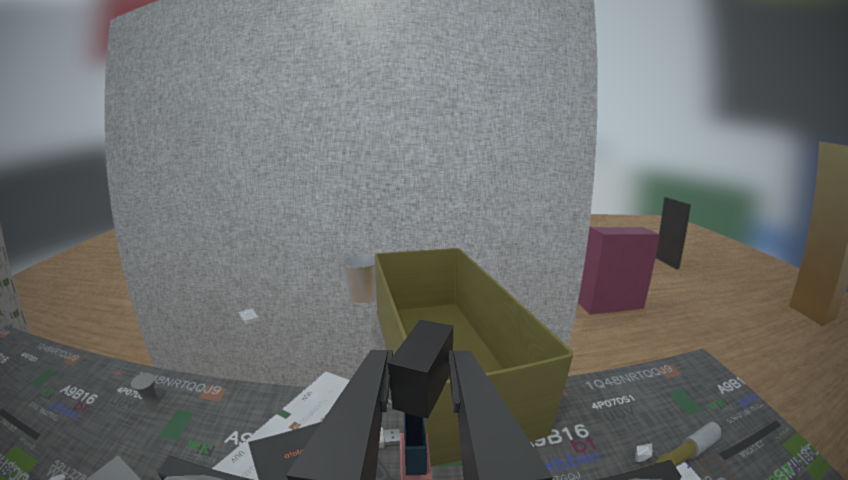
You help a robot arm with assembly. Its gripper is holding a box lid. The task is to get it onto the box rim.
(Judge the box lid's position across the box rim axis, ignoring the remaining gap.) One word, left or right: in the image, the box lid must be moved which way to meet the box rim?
left

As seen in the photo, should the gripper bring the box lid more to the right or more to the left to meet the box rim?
It should bring it more to the left.

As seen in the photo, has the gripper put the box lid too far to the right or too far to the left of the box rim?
It has put it too far to the right.

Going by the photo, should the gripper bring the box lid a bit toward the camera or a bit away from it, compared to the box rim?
A bit toward the camera, 3.7 mm.

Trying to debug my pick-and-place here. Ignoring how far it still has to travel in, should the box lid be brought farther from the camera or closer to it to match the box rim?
Closer

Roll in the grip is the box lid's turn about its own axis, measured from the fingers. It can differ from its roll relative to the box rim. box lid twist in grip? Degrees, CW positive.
+21°

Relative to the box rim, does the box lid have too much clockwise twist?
Yes.

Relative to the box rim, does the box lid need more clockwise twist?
No.

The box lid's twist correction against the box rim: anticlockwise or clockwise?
The twist correction is anticlockwise.

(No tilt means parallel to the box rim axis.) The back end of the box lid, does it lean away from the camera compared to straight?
No

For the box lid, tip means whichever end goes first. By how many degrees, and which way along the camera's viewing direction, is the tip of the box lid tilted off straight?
3° away from the camera

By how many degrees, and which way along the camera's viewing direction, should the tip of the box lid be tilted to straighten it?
3° toward the camera
